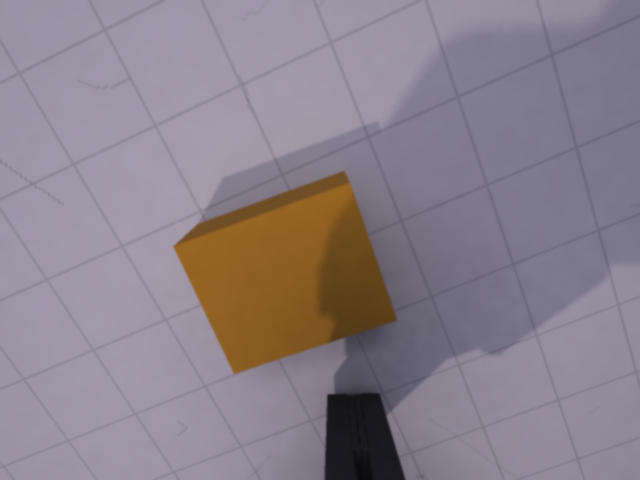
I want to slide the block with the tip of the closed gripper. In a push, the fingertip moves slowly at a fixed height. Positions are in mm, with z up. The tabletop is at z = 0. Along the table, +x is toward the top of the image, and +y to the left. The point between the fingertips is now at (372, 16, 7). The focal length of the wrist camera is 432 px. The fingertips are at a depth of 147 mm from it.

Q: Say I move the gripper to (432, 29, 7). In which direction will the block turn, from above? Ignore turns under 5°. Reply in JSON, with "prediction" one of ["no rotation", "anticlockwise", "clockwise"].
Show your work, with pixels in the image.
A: The push goes from (353, 417) to (316, 246).
In the image, it goes mostly up.
The center of mass is at (291, 268). Projected to the push's height, it's at (292, 262).
The push's line passes right of the center of mass.
Pushing up, right of the center of mass, turns it counterclockwise.
Answer: {"prediction": "anticlockwise"}

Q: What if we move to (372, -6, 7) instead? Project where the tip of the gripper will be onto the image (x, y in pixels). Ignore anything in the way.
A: (417, 417)

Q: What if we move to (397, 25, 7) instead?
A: (328, 350)
